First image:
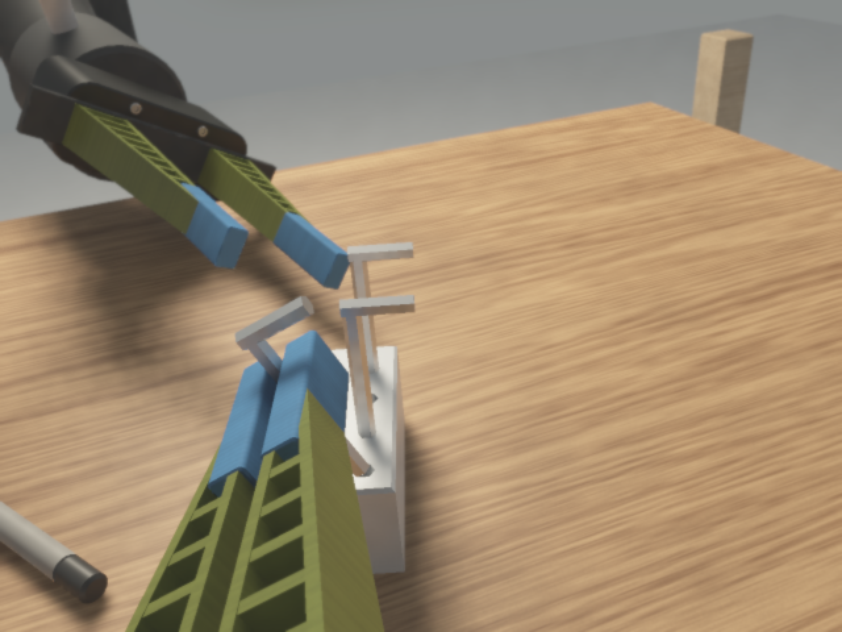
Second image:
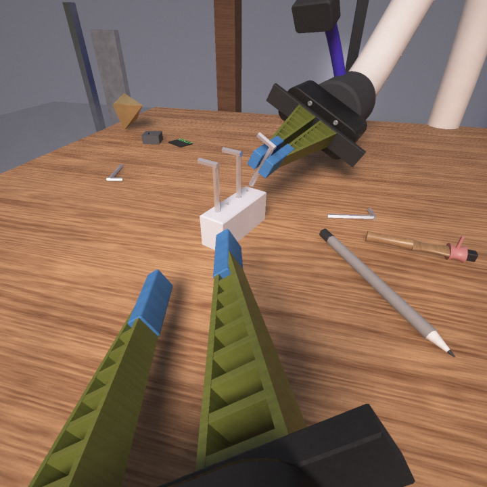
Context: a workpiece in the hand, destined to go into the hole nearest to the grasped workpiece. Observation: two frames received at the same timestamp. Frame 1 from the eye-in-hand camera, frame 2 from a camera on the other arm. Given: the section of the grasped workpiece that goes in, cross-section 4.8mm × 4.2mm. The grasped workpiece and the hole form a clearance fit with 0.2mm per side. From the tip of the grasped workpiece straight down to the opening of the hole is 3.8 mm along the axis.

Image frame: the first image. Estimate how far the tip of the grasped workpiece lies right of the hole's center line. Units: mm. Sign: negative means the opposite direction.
-0.6
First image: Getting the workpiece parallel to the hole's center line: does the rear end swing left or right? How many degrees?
27 degrees right
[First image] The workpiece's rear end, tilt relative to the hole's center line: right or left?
left
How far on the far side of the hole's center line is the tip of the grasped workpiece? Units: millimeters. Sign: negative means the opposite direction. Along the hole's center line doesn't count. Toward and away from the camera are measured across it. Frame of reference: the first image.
-4.1
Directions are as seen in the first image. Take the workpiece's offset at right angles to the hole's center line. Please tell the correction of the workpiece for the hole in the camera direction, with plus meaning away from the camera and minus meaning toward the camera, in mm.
+4.1 mm
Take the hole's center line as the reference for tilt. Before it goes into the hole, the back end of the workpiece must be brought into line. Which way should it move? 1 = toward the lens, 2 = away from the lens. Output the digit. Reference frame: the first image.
1
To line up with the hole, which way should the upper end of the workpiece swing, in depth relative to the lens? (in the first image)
Toward the lens
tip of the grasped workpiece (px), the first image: x=362, y=470
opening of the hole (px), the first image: x=364, y=470
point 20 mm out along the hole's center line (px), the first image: x=355, y=405
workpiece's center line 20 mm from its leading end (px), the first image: x=313, y=412
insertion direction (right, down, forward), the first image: [0.07, 0.86, 0.50]
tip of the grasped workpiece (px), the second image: x=250, y=184
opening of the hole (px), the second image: x=248, y=190
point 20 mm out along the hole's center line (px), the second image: x=248, y=169
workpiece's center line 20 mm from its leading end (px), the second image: x=260, y=168
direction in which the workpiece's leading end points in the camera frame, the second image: [-0.38, 0.56, 0.74]
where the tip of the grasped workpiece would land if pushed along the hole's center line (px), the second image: x=250, y=188
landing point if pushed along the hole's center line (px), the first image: x=363, y=482
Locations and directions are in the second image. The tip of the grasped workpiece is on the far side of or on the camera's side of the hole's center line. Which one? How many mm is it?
3.5 mm to the far side
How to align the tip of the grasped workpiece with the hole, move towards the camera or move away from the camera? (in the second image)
towards
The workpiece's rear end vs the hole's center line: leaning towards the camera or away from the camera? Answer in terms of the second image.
towards
